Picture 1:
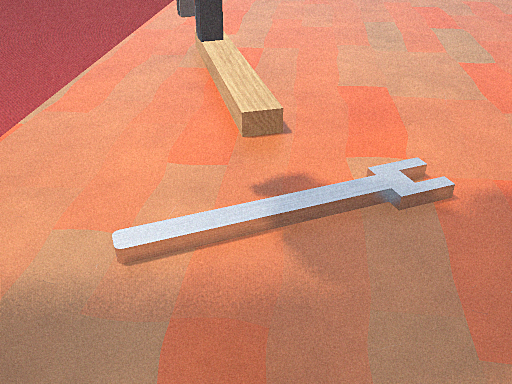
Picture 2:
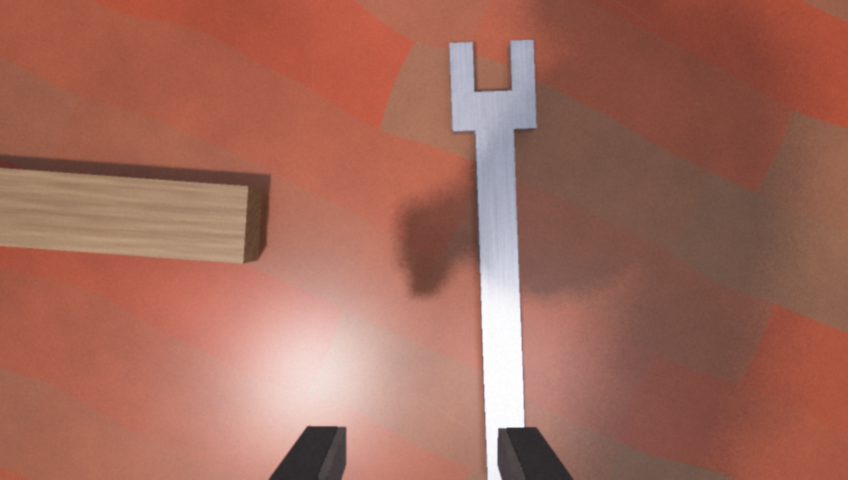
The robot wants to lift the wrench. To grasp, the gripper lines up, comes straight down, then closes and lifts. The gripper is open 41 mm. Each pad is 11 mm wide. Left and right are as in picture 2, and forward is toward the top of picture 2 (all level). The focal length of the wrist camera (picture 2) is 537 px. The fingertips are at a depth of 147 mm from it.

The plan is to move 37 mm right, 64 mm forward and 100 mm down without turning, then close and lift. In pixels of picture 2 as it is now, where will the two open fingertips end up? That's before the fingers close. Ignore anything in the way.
[457, 217] and [547, 217]

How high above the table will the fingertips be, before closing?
5 mm

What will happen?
It's held firmly, and lifts cleanly.

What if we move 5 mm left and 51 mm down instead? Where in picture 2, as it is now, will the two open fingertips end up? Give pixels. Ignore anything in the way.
[351, 389] and [463, 389]

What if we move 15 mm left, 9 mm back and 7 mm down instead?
[299, 466] and [442, 466]

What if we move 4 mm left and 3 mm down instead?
[335, 441] and [482, 442]

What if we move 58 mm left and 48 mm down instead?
[206, 391] and [319, 392]

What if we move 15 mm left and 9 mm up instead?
[281, 459] and [441, 460]

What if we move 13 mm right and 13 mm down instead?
[397, 427] and [535, 428]
